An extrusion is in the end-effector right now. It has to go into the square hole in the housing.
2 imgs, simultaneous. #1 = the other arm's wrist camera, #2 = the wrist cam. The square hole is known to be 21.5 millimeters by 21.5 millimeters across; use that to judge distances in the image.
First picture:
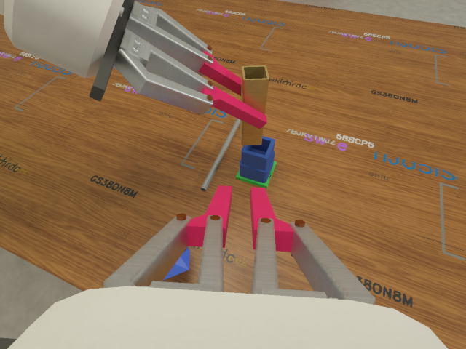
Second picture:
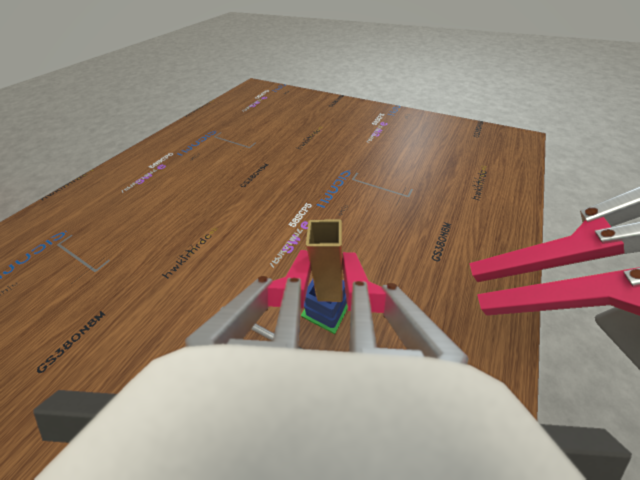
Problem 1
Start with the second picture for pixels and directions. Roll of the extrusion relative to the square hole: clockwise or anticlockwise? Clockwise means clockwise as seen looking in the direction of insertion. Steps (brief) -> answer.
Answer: Across its bottom, its midline runs from (317, 289) to (342, 290)
Matched to the square hole, that would run from (319, 285) to (341, 295)
So it's rolled about 25° anticlockwise
Final answer: anticlockwise
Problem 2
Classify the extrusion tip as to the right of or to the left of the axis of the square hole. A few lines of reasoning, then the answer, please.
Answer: Bottom at (330, 290), square hole at (325, 288)
Gap along the axis ≈ 16.4 mm
Pushed straight in, it lands at (330, 298)
Its miss has a component of 4.6 px to the right
Scale that way ≈ 1.15 px/mm
Offset = 4.6 / 1.15 = 4.0 mm
Final answer: right
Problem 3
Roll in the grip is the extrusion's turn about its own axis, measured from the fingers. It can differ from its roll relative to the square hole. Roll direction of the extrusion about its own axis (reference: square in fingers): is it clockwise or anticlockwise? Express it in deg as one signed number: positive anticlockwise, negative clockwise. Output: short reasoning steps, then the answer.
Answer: Across its bottom, its midline runs from (317, 289) to (342, 290)
Square in the fingers, that would run from (317, 289) to (342, 290)
So it's rolled about 0°
Final answer: 0
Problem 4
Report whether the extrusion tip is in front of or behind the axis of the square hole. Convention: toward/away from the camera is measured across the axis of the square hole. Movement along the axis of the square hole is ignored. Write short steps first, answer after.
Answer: The second picture: bottom at (330, 290), square hole at (325, 288)
The first picture: bottom at (250, 138), square hole at (258, 145)
Let g be the gap along the axis, d the offset away from the second picture's camera, and s the offset to the right in the second picture
s ≈ 4.0 mm
In the second picture it looks -1.4 mm out along the axis: 0.44 g + 0.9 d - 0.02 s = -1.4
In the first picture it looks 6.5 mm out along the axis: 0.67 g + 0.18 d - 0.72 s = 6.5
Solving: g = 16.6 mm, d = -9.6 mm
Final answer: in front
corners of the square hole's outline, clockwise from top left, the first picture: (252, 135), (271, 140), (265, 155), (245, 149)
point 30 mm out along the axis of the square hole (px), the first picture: (260, 124)
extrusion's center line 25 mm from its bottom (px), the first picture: (252, 118)
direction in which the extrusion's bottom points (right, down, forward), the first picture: [0.00, 0.61, 0.79]
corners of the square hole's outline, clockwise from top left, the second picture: (320, 274), (341, 283), (330, 304), (308, 293)
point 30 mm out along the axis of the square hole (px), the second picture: (324, 271)
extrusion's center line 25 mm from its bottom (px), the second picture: (328, 273)
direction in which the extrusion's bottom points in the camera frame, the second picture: [0.08, 0.63, 0.77]
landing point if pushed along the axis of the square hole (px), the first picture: (250, 149)
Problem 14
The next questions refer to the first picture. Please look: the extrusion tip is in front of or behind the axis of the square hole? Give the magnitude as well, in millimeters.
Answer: in front, 6.0 mm
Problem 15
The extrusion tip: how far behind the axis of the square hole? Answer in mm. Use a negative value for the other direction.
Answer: -6.0
